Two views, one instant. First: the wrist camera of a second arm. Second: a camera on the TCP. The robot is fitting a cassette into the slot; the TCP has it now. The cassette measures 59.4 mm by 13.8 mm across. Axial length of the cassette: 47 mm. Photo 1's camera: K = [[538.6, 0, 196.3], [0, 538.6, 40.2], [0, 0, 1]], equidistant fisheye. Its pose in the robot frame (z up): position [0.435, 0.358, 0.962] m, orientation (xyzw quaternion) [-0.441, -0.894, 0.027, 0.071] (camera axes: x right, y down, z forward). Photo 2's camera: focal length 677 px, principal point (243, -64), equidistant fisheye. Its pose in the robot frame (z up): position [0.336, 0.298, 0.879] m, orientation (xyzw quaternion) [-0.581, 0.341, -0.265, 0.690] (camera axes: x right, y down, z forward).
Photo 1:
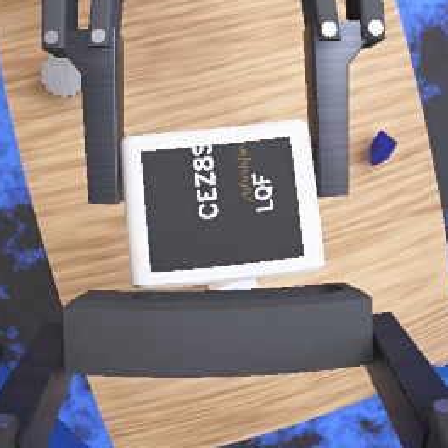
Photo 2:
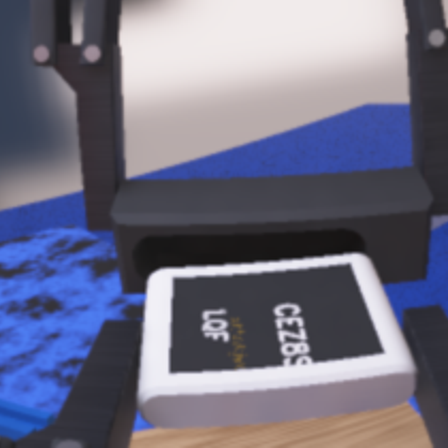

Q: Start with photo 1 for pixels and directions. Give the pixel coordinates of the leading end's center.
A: (228, 279)

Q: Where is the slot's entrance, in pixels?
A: (239, 294)

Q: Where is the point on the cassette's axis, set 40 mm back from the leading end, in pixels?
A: (216, 153)

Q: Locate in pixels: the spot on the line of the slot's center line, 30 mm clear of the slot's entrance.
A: (236, 196)

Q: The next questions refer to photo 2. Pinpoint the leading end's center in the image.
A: (261, 281)

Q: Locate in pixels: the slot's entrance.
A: (249, 259)

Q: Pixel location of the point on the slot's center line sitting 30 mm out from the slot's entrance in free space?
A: (249, 330)

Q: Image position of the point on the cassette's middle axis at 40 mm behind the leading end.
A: (278, 383)

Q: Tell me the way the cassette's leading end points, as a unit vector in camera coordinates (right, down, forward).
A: [-0.07, -0.12, 0.99]

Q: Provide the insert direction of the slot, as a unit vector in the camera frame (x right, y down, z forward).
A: [0.00, -0.13, 0.99]

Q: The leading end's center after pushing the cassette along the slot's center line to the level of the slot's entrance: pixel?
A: (261, 272)

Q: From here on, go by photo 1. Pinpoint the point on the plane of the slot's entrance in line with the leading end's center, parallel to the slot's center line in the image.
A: (229, 292)

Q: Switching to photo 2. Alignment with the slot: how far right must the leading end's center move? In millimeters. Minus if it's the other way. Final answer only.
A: -3

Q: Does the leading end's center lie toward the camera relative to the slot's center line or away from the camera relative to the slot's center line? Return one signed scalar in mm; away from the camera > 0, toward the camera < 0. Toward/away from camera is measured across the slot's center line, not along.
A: 5

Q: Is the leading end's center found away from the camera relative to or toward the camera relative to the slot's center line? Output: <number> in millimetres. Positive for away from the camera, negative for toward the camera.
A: 5

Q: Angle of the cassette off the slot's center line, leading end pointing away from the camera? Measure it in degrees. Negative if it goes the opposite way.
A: 1

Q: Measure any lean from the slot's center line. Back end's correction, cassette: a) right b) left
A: b

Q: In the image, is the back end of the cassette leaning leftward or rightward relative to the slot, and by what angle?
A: Rightward, 4°
